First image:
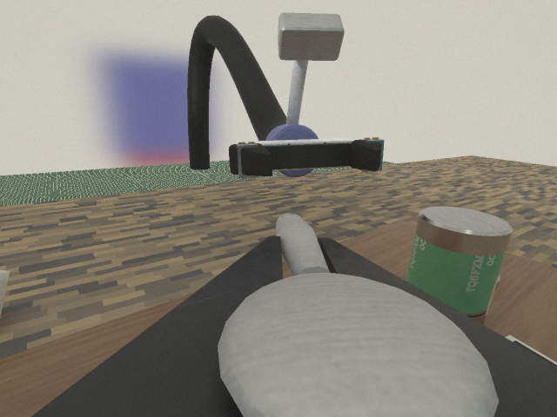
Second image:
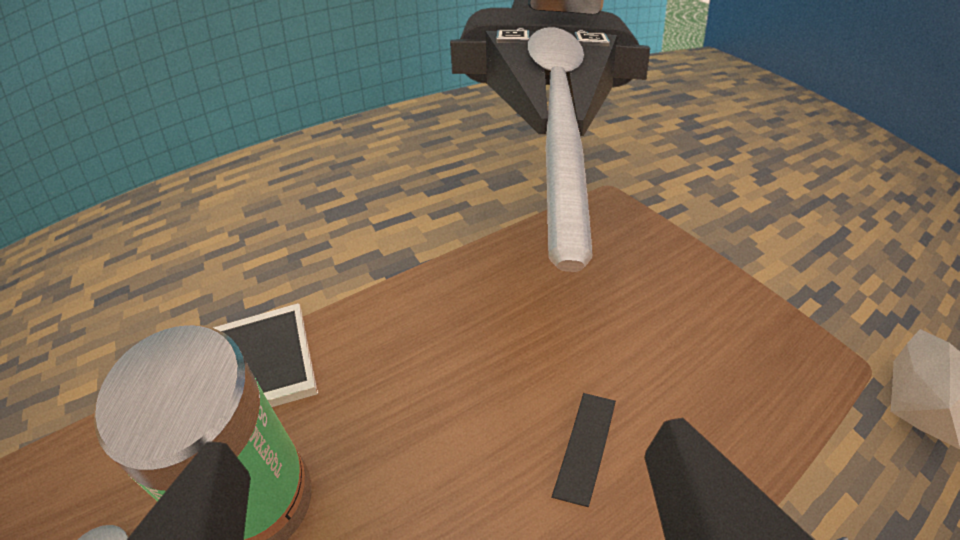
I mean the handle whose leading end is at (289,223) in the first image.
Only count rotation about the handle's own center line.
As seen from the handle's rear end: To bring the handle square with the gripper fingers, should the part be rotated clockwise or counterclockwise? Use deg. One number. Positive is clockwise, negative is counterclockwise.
+5.1
